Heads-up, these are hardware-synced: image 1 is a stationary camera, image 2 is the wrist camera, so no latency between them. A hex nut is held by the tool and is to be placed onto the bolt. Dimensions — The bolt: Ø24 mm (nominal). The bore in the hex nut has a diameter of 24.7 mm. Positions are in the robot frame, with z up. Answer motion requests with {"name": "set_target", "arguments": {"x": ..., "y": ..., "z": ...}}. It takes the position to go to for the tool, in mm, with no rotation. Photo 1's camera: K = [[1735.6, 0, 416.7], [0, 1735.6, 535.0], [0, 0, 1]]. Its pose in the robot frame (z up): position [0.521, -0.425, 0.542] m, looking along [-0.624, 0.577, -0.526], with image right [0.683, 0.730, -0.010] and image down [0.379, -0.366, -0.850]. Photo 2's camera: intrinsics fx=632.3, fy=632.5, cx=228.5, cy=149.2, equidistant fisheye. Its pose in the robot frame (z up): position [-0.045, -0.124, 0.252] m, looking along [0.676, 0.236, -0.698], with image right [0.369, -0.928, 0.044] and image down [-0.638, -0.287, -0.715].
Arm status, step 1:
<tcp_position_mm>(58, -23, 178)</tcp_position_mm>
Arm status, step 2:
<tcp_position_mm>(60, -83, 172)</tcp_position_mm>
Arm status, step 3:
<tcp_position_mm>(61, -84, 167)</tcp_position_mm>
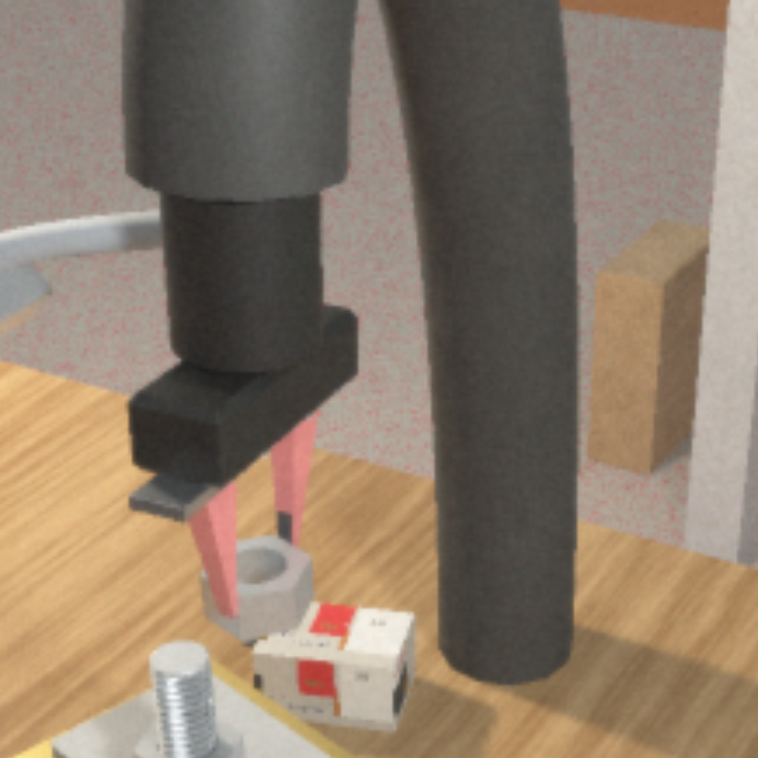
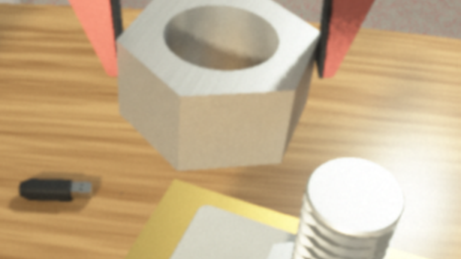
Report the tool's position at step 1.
(58, -23, 178)
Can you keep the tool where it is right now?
{"name": "set_target", "arguments": {"x": 61, "y": -84, "z": 167}}
